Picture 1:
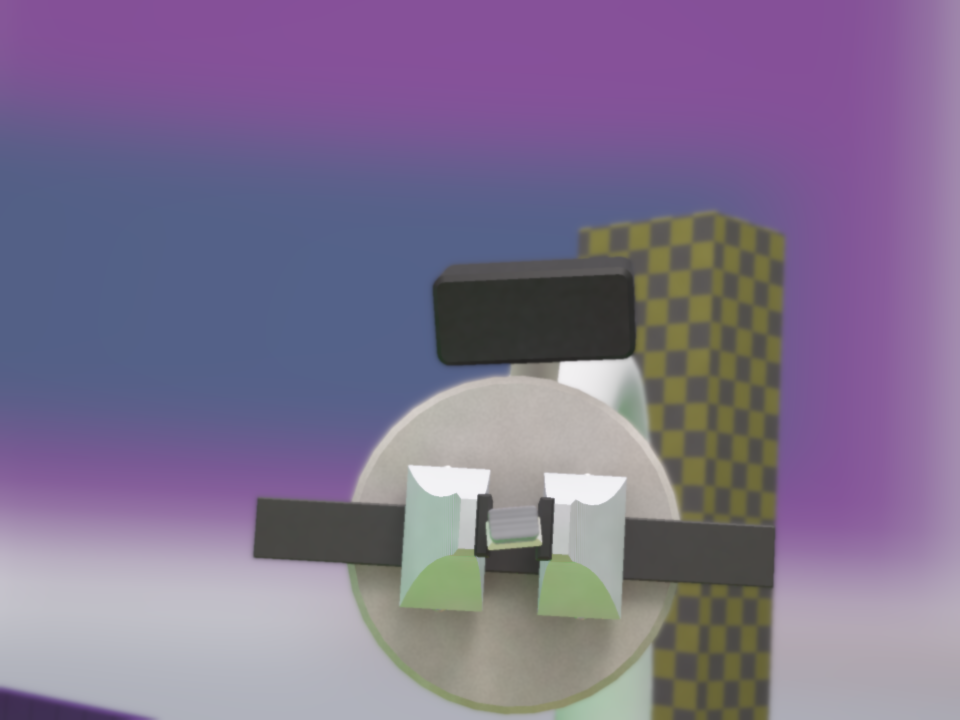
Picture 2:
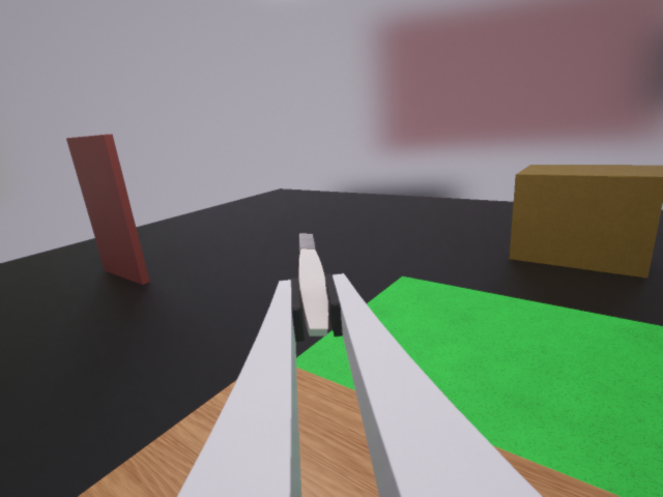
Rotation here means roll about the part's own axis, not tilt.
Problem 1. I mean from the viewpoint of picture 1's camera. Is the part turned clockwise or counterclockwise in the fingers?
Counterclockwise

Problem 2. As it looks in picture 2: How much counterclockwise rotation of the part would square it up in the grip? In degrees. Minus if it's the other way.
8.2

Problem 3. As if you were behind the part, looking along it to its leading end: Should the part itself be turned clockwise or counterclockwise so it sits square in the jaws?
Counterclockwise

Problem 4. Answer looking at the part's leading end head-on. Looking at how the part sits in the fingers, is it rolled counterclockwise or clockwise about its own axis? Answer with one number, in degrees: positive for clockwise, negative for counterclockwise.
-8.2
